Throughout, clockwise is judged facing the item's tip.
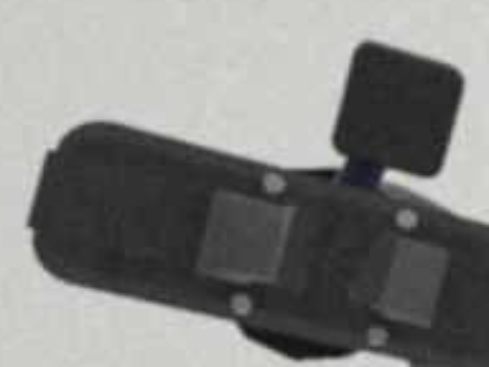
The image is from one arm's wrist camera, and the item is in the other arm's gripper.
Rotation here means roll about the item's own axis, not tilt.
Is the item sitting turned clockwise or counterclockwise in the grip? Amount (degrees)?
19° clockwise
